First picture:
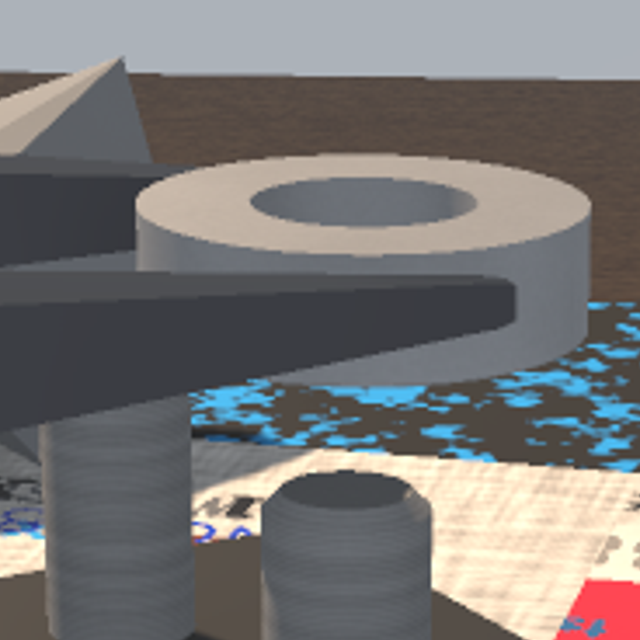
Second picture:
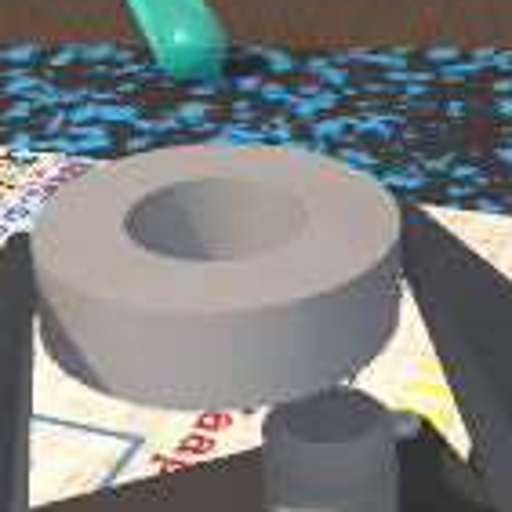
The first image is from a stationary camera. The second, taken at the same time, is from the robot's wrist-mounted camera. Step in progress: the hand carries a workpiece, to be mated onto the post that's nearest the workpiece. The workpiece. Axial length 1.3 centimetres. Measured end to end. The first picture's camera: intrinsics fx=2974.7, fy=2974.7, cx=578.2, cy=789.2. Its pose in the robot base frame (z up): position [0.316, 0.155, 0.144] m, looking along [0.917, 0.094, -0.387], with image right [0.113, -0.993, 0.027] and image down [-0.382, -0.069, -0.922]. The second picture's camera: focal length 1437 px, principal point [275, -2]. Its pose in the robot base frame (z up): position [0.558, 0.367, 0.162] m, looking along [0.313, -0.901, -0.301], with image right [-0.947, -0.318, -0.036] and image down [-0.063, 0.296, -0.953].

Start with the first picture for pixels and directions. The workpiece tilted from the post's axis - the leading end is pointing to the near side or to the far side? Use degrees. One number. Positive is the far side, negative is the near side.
+1
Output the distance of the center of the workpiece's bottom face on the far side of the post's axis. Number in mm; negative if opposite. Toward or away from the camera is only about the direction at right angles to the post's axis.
+14.3
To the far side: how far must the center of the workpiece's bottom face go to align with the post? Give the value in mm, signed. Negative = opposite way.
-14.3
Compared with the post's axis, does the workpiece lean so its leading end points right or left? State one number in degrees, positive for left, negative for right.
0
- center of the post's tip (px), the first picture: [346, 489]
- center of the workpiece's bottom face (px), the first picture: [365, 326]
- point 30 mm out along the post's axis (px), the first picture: [345, 200]
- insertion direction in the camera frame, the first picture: [-0.03, 0.92, 0.39]
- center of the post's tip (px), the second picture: [328, 412]
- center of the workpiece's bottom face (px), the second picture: [220, 308]
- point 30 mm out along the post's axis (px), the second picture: [322, 205]
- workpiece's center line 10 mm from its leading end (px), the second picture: [217, 240]
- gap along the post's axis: 13.6 mm
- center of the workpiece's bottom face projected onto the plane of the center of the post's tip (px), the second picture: [224, 398]
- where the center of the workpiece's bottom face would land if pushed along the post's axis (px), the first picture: [365, 450]
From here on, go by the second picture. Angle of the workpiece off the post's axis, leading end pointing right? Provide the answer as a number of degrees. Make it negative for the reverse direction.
-1
